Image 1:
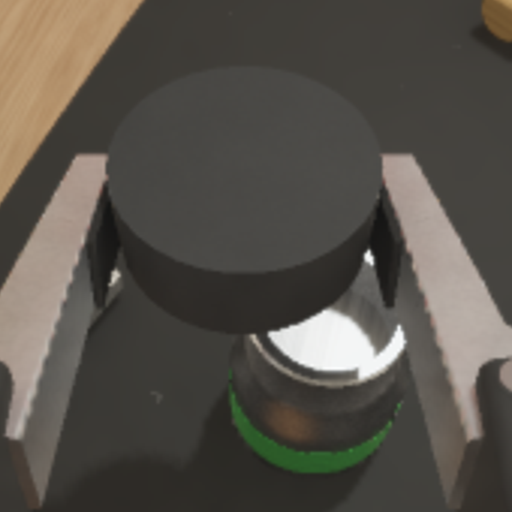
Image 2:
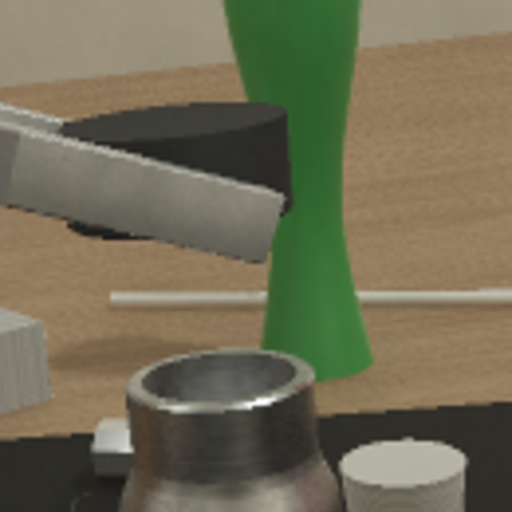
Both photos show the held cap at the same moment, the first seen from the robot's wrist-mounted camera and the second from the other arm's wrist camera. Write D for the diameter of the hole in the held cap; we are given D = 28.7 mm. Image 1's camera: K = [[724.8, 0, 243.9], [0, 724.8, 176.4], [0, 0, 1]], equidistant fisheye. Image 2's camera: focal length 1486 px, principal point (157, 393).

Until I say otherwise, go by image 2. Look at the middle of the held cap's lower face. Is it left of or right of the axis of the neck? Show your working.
Leading end at (179, 214), neck at (218, 376)
Gap along the axis ≈ 20.8 mm
Pushed straight on, it lands at (192, 351)
Its miss has a component of 24.5 px left
Scale that way ≈ 6.89 px/mm
Offset = 24.5 / 6.89 = 3.6 mm
=> left
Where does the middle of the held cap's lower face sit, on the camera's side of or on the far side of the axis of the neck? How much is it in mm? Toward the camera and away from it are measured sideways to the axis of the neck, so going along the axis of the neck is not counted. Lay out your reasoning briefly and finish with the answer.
Image 2: leading end at (179, 214), neck at (218, 376)
Image 1: leading end at (244, 226), neck at (331, 307)
Let g be the gap along the axis, d the offset away from image 2's camera, and s the offset to the right in image 2
s ≈ -3.6 mm
In image 2 it looks 23.8 mm out along the axis: 0.95 g + 0.31 d = 23.8
In image 1 it looks -13.2 mm across the axis (right is positive): -1.0 d + 0.05 s = -13.2
Solving: g = 20.8 mm, d = 13.0 mm
=> far side, 13.0 mm
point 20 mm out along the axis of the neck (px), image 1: (345, 231)
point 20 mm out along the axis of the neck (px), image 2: (207, 237)
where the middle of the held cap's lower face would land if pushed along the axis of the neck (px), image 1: (244, 306)
